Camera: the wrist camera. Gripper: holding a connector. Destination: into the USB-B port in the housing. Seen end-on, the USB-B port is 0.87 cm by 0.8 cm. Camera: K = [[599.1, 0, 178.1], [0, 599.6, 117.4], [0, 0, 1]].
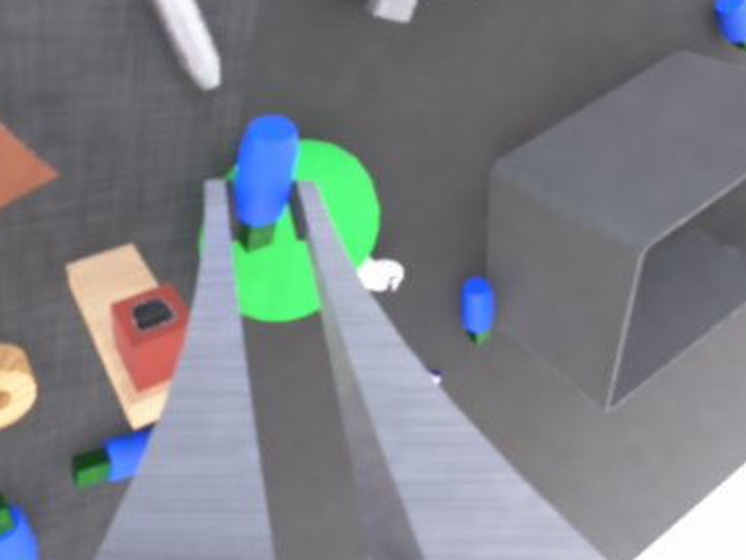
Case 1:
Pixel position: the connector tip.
[252, 240]
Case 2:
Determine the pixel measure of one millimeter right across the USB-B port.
4.3
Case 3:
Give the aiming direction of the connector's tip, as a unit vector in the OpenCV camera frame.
[-0.05, 0.79, 0.61]
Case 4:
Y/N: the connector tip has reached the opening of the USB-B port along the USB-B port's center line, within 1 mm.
Yes
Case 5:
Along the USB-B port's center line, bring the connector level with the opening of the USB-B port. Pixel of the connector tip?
[252, 242]
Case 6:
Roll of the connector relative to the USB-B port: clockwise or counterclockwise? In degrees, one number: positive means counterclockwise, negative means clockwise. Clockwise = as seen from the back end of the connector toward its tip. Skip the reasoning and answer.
0.7
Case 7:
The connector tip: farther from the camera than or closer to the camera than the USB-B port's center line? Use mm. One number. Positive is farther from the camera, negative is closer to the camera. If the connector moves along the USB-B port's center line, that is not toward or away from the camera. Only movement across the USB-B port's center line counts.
24.5
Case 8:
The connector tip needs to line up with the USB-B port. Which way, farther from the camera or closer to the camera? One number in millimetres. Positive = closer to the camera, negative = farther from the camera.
24.5
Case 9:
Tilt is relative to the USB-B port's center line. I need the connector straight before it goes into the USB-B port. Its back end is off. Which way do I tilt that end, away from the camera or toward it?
Away from the camera.
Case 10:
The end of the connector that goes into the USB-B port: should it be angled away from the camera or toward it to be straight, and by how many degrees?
Toward the camera, 10.0°
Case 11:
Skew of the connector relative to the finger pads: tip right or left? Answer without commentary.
Left
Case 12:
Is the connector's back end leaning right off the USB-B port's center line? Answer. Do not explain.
Yes
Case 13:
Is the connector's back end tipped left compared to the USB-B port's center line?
No
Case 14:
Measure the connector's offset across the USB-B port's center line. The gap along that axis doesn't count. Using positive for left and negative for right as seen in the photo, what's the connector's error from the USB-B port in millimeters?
-25.3 mm
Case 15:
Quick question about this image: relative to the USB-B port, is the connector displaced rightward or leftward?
It's displaced rightward.
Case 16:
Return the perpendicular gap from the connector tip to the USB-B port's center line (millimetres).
35.2
